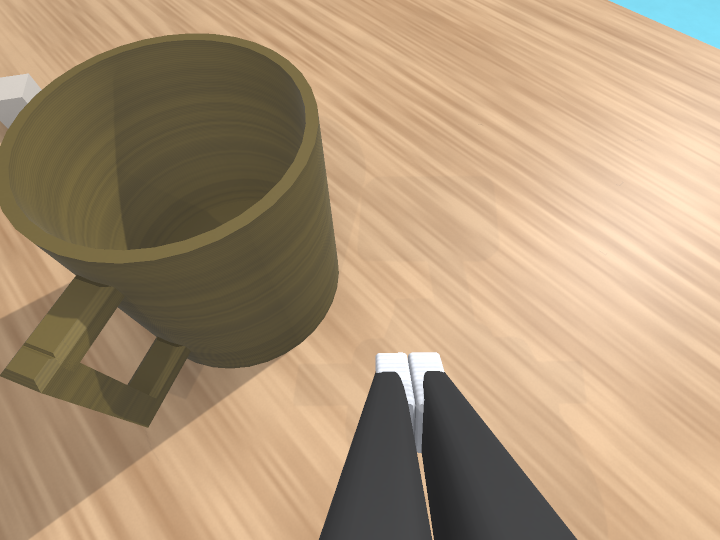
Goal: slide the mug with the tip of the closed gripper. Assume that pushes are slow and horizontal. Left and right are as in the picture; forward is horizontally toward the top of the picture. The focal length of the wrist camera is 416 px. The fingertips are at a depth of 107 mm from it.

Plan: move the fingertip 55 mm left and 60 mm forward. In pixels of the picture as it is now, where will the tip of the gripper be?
[228, 195]

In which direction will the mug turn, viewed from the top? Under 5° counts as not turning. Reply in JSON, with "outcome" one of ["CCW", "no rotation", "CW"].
{"outcome": "CCW"}
